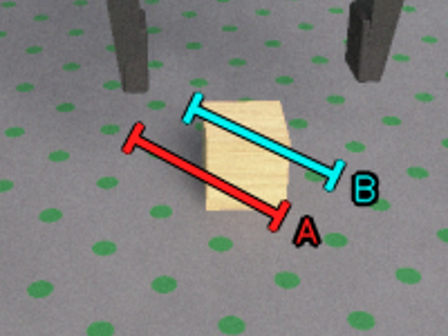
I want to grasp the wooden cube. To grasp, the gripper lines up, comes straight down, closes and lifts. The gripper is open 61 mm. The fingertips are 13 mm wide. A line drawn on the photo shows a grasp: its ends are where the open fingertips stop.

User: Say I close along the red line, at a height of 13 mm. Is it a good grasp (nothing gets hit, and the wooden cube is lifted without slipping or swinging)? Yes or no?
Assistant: No
